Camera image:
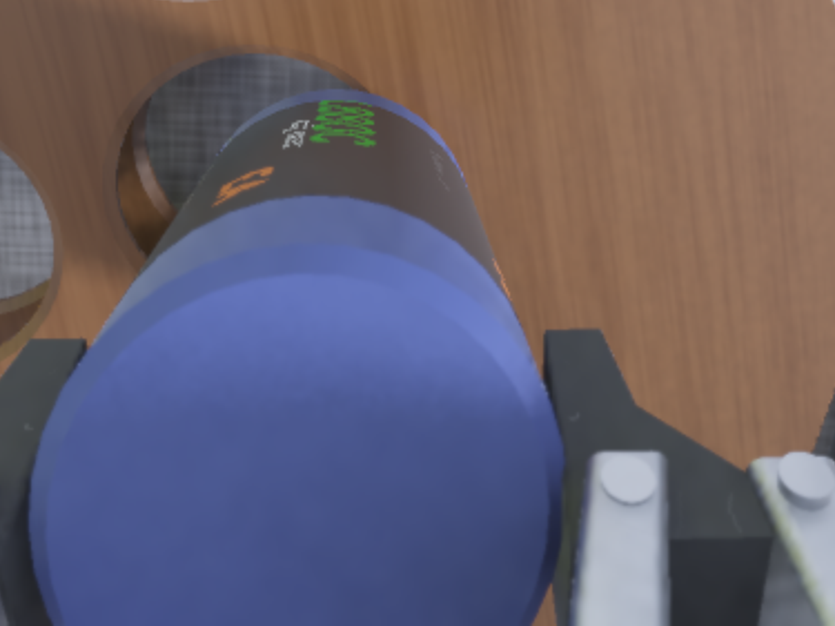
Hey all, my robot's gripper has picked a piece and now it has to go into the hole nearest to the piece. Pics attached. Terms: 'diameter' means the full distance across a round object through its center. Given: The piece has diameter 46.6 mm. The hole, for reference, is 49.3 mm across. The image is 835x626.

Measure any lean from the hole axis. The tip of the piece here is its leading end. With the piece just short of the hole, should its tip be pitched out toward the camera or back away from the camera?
Out toward the camera
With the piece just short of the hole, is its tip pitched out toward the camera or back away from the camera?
Back away from the camera
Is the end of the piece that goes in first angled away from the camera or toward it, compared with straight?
away
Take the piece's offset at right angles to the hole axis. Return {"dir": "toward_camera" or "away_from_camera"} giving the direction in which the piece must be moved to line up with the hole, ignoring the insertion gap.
{"dir": "toward_camera"}
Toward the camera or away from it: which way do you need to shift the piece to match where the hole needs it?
Toward
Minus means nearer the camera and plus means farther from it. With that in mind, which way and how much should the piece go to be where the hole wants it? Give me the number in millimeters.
-1.0 mm
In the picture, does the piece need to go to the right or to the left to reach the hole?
It needs to go to the left.
